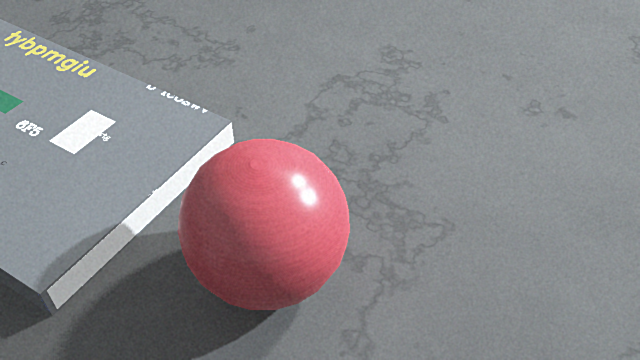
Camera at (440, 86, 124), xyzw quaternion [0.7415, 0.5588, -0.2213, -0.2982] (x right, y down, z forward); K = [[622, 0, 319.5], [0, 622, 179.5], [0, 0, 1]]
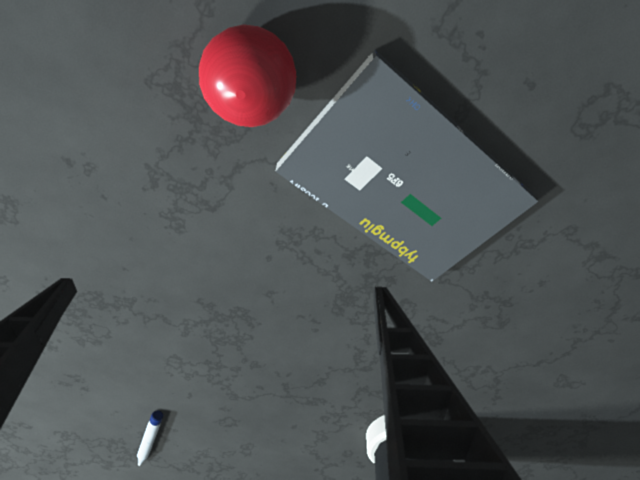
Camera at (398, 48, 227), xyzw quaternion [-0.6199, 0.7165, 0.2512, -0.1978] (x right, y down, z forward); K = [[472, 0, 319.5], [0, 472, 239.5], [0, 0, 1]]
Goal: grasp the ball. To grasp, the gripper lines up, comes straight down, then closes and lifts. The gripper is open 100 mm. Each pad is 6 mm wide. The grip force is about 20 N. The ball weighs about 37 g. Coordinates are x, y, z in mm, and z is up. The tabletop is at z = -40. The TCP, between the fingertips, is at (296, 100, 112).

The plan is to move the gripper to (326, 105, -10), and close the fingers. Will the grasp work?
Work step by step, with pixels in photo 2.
Open fingertips: (143, 77) and (342, 81)
Their height above the table: 30 mm
Way in: clear.
The fingers overlap it by 19 mm from their tips.
Width at the pads: 47 mm
Once gripped, the pads press on it about 10° from head-on.
Weight: about 37 g
Center of mass: (248, 77), 1 mm horizontally from the middle of where it's gripped
The pads can hold that.
Answer: Yes
